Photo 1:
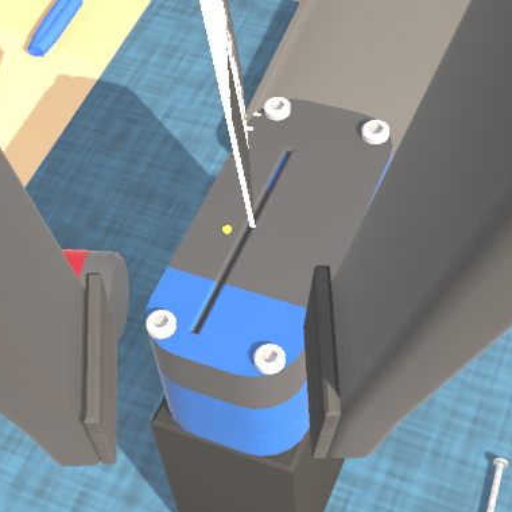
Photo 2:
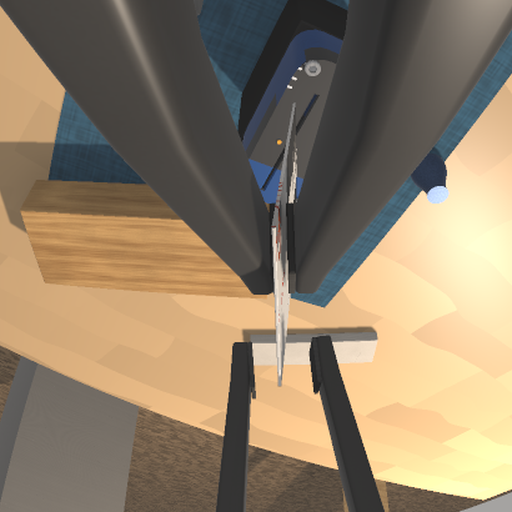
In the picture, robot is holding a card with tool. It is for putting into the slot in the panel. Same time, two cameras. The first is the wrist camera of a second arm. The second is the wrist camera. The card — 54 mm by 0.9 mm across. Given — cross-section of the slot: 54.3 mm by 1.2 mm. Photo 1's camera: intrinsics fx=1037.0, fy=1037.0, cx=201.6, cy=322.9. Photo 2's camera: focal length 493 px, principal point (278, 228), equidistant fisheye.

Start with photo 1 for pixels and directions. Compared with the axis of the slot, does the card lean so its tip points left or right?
right
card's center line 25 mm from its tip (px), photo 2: (291, 198)
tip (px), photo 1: (245, 141)
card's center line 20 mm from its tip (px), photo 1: (228, 58)
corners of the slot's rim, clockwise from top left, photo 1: (284, 151), (289, 152), (199, 327), (193, 325)
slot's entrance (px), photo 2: (287, 145)
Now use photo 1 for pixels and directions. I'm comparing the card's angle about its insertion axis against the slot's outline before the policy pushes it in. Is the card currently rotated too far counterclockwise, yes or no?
Yes.
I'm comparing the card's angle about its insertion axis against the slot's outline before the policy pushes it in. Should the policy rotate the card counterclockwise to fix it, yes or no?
No.
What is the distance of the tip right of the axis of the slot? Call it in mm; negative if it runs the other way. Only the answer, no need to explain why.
2.5
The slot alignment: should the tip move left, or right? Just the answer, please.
left
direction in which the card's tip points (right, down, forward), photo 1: [0.20, 0.67, 0.71]
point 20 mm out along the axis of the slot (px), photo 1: (237, 175)
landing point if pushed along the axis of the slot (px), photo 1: (253, 216)
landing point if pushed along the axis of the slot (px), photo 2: (293, 135)
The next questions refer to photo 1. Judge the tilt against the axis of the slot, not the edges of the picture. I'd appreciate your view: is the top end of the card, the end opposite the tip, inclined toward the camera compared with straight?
No
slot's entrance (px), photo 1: (244, 234)
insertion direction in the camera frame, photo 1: [0.11, 0.55, 0.83]
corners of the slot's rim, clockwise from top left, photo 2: (313, 96), (316, 98), (264, 187), (262, 187)
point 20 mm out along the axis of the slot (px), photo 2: (289, 171)
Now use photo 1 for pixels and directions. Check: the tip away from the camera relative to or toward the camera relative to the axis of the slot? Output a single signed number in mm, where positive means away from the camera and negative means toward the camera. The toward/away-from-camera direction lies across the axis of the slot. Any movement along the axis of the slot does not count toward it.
4.9
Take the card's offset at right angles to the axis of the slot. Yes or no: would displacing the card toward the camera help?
Yes
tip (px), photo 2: (295, 167)
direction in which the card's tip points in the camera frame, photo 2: [0.08, -0.54, 0.84]
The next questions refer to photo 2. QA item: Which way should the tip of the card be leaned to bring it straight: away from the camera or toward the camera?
The tip should be leaned 10° toward the camera.
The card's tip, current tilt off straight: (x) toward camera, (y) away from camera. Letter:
y
